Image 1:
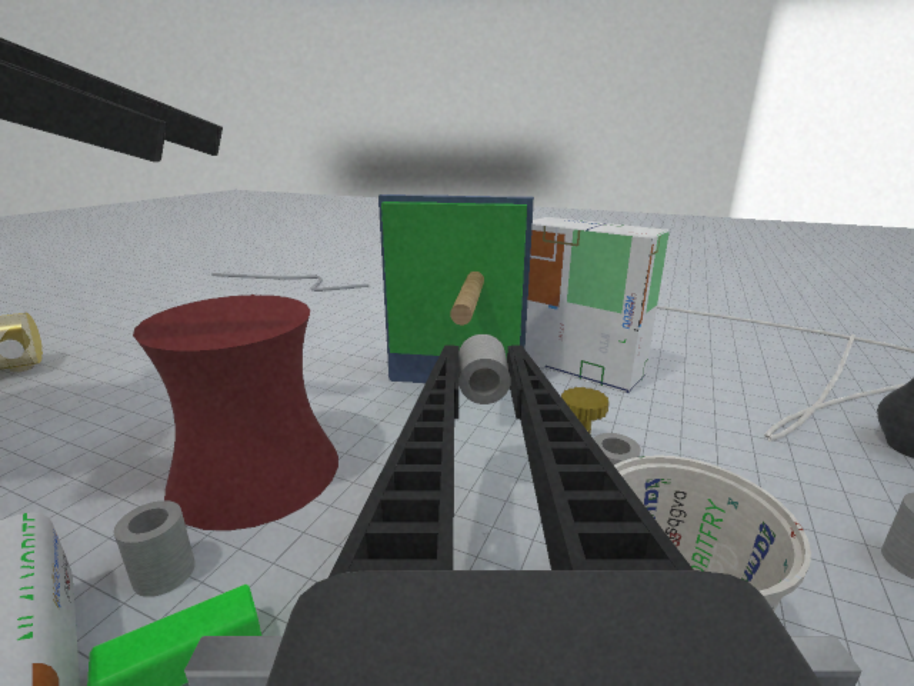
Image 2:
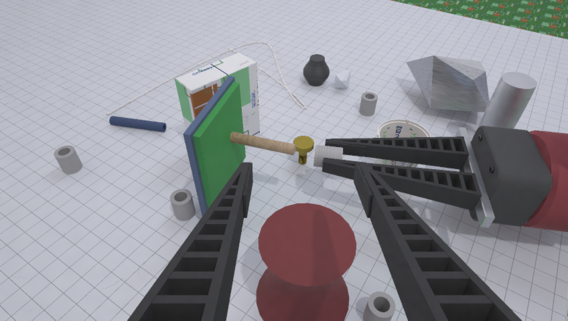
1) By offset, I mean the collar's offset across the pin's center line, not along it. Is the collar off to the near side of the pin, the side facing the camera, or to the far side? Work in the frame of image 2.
far

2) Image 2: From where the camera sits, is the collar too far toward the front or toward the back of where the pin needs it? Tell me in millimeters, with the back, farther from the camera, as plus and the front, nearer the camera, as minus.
+14.2 mm

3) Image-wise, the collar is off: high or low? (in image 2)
Low

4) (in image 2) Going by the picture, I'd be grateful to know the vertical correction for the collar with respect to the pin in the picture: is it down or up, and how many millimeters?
Up, 1.2 mm

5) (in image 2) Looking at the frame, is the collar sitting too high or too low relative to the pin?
Too low

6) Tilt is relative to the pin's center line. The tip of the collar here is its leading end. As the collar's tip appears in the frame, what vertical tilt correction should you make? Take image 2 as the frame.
Tip tilted up

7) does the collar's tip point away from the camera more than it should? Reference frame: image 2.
no

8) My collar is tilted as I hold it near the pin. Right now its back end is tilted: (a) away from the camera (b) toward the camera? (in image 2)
a
